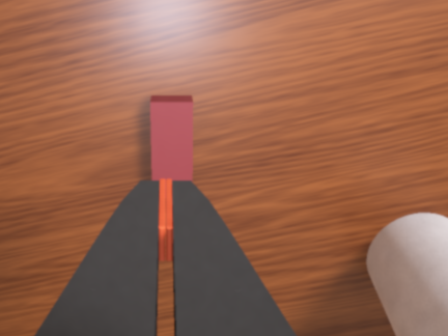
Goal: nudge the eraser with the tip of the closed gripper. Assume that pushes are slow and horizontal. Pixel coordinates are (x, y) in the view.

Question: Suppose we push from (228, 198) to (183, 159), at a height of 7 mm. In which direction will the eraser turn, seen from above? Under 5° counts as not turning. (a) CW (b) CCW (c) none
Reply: a
